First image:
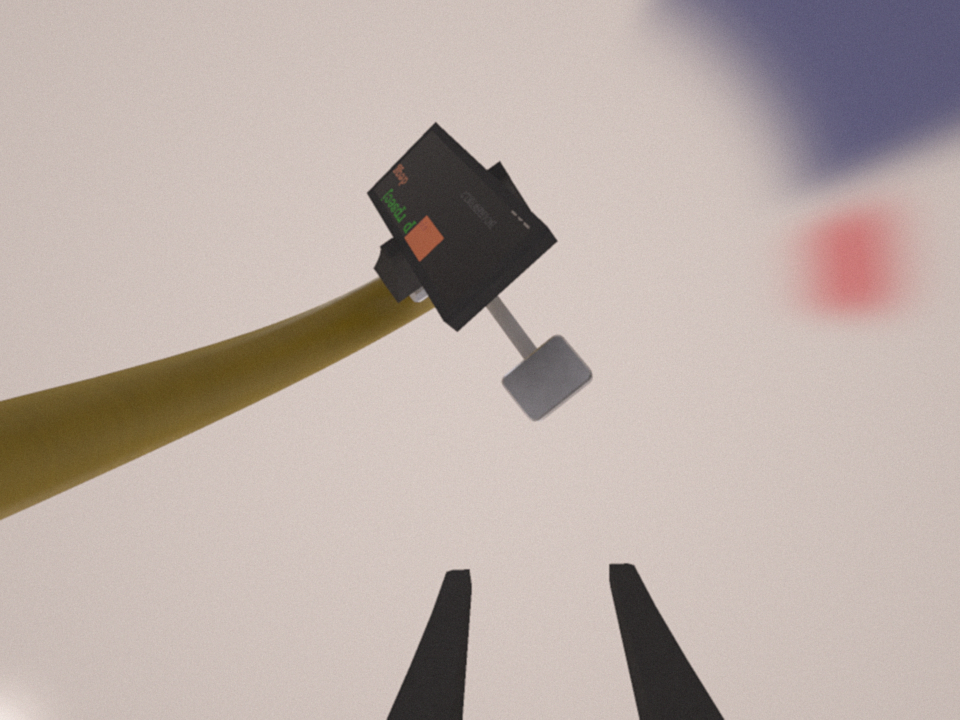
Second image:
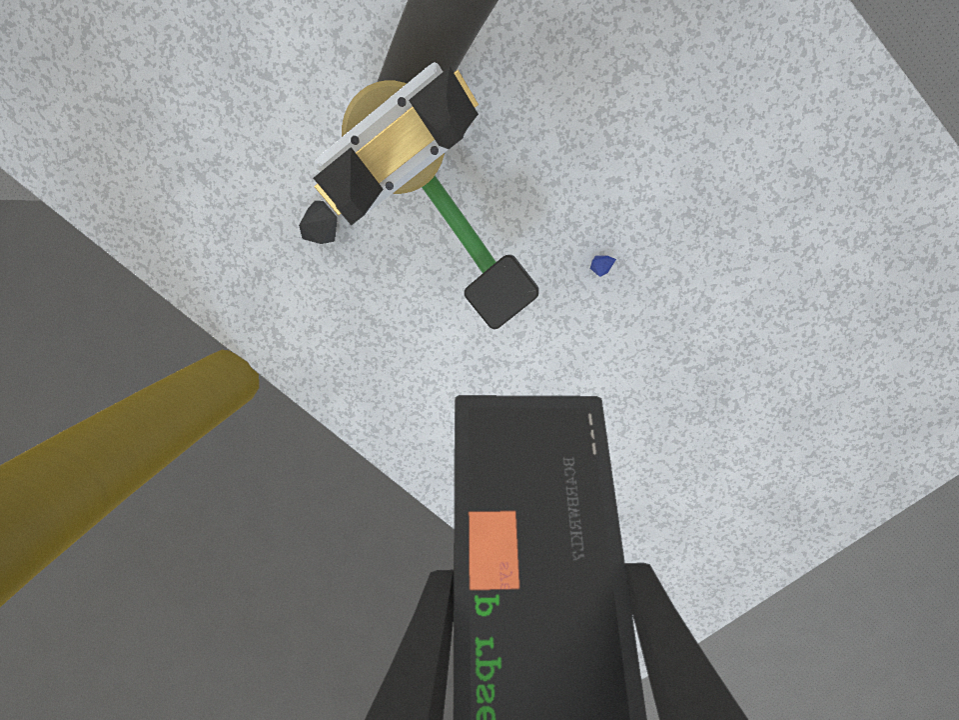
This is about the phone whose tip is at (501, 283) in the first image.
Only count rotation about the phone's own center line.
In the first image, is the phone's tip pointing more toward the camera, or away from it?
Toward
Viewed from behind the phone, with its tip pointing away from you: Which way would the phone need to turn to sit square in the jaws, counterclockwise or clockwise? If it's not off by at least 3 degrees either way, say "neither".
Counterclockwise
